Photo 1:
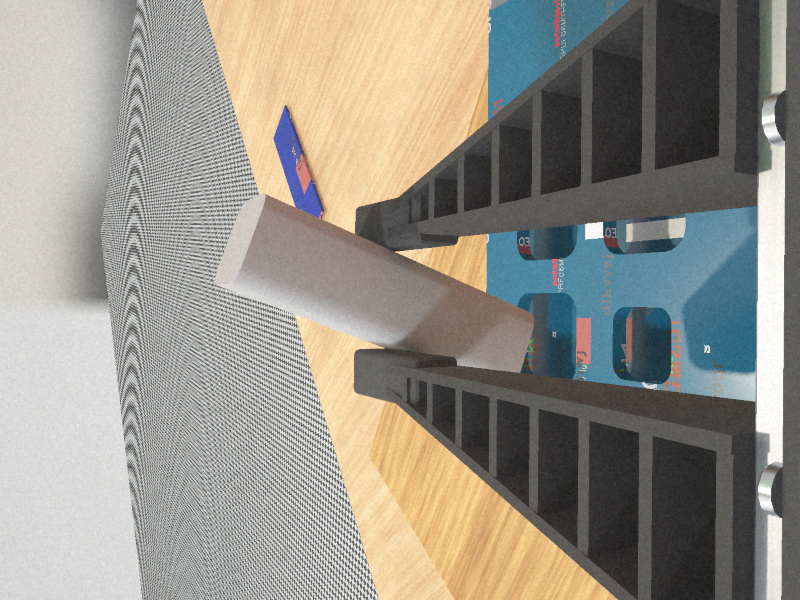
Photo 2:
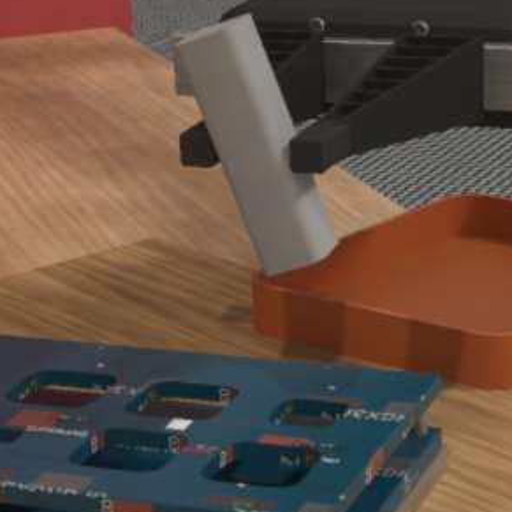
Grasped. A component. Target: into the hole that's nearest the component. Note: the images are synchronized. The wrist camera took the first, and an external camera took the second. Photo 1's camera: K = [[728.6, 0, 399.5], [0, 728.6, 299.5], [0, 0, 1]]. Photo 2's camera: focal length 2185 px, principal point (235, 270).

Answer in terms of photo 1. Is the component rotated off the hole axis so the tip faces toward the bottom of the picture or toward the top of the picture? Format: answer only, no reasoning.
down

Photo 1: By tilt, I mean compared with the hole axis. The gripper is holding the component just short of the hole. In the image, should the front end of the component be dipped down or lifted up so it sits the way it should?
up
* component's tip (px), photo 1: (502, 348)
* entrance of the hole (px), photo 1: (640, 344)
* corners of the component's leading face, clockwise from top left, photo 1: (491, 311), (537, 311), (515, 389), (469, 381)
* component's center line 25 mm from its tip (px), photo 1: (417, 313)
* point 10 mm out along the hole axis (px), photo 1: (614, 345)
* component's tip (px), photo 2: (302, 258)
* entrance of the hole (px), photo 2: (308, 412)
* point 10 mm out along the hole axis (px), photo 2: (307, 379)
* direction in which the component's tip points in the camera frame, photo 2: [0.36, 0.91, 0.20]
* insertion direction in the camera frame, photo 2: [0.04, 0.95, 0.30]
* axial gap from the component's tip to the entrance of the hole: 46.2 mm
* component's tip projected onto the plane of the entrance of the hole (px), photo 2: (307, 414)
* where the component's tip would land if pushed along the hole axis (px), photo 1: (638, 344)
